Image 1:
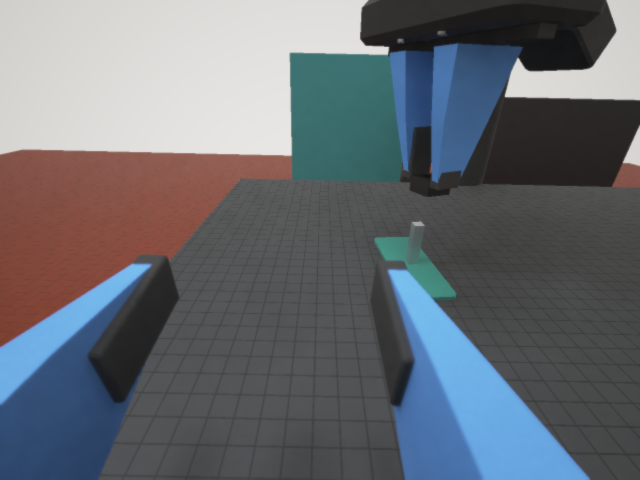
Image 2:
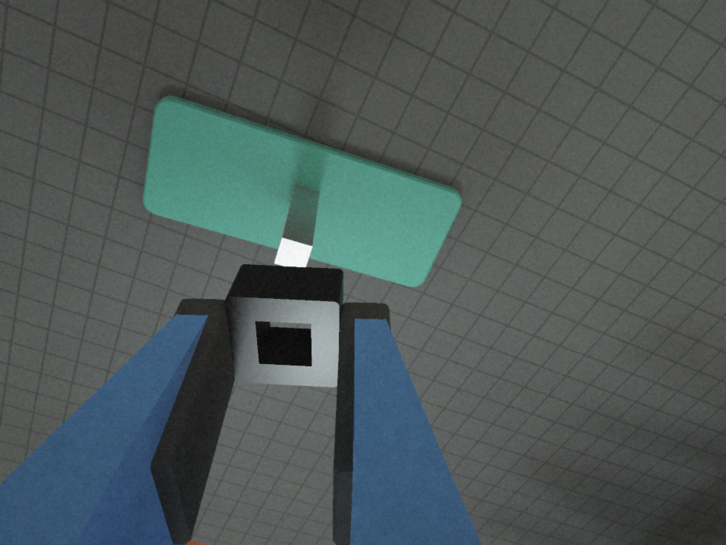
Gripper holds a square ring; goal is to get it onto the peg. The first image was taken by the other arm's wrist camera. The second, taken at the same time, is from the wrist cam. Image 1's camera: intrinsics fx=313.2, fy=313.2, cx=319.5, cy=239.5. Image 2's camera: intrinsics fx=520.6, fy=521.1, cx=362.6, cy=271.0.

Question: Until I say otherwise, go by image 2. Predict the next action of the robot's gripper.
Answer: Tilt the square ring's rear end 3° to the right, pivoting on its leading end. Turn it 17° clockwise, as seen from its rear end. Move the square ring 2.1 mm to the left and 2.7 mm further from the camera. Then slide it straight on.

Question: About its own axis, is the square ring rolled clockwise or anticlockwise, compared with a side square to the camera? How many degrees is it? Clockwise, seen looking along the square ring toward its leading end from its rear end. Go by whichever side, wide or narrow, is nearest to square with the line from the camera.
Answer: 14° anticlockwise
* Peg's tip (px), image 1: [418, 223]
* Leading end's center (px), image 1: [428, 192]
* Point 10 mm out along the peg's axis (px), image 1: [420, 210]
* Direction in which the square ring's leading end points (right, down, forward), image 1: [-0.01, 0.92, 0.40]
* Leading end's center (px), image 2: [293, 308]
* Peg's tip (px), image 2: [293, 255]
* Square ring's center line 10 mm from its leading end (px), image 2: [285, 340]
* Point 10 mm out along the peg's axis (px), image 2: [288, 277]
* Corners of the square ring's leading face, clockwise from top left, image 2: [240, 263], [343, 268], [342, 349], [248, 344]
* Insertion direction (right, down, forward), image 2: [-0.01, -0.53, 0.85]
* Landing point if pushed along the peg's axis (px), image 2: [303, 247]
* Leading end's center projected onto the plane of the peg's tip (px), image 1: [422, 224]

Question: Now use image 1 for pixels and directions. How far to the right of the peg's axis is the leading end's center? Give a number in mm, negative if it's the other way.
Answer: 3.4

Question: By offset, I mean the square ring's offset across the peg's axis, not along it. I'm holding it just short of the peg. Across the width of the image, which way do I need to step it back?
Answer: To the left.
